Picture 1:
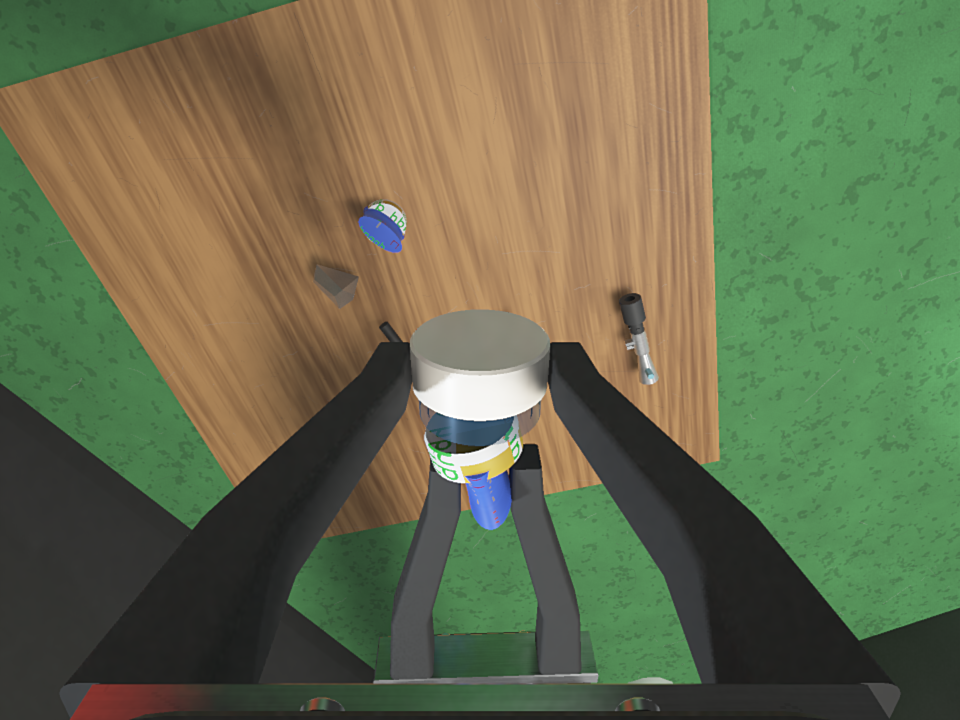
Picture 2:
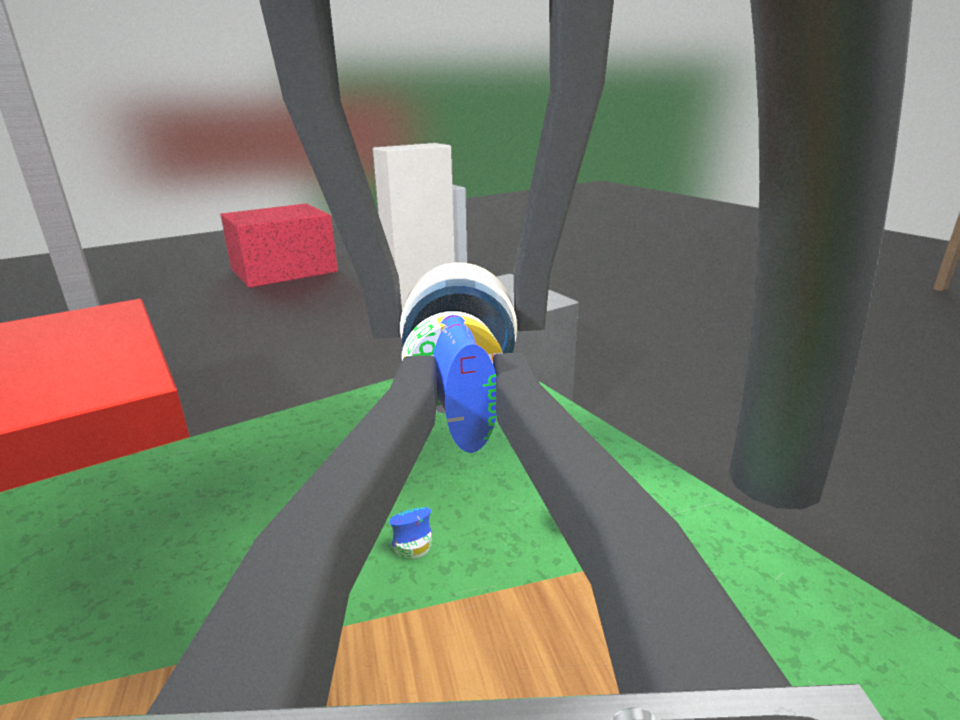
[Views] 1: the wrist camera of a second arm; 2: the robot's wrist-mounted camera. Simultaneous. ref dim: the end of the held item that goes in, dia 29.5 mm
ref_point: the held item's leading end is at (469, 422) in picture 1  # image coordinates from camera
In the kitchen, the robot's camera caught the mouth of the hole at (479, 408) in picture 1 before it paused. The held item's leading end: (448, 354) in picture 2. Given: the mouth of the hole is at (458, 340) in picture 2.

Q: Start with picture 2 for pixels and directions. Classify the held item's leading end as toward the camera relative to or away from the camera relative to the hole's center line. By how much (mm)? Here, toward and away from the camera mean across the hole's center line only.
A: Away, 2 mm
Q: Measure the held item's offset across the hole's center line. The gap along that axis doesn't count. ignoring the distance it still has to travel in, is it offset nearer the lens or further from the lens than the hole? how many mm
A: further from the lens, 2 mm
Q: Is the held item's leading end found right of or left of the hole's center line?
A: Left
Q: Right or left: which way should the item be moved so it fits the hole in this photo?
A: right
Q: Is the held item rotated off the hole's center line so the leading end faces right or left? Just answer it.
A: Left
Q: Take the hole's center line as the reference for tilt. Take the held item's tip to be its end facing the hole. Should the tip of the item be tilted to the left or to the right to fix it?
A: The tip should be tilted to the right.
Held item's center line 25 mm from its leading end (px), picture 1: (487, 480)
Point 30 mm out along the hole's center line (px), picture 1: (479, 485)
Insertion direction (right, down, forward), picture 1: [0.00, -0.87, -0.49]
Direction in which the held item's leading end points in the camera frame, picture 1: [-0.22, -0.82, -0.52]
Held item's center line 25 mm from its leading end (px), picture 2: (467, 392)
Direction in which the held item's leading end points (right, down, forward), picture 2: [-0.26, -0.42, 0.87]
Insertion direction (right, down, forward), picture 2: [-0.03, -0.39, 0.92]
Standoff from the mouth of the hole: 7 mm
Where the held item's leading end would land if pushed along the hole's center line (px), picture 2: (448, 347)
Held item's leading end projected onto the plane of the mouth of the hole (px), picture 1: (469, 404)
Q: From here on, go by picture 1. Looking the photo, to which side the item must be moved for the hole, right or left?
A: Right
